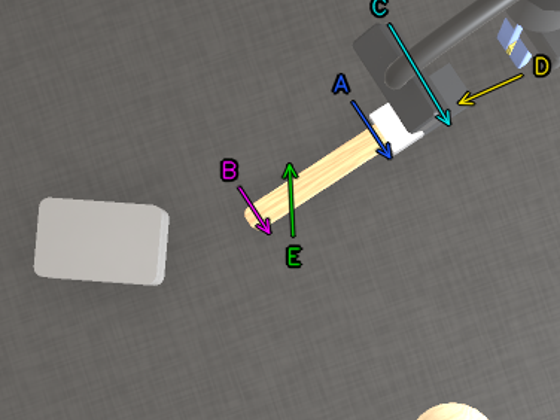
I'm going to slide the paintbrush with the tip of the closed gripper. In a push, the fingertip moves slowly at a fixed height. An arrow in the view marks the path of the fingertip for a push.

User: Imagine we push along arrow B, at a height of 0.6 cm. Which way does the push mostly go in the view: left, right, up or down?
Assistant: down

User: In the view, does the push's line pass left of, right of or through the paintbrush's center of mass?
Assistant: Left of it

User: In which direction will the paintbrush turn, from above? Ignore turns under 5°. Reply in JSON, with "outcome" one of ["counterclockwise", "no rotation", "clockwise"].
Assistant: {"outcome": "counterclockwise"}
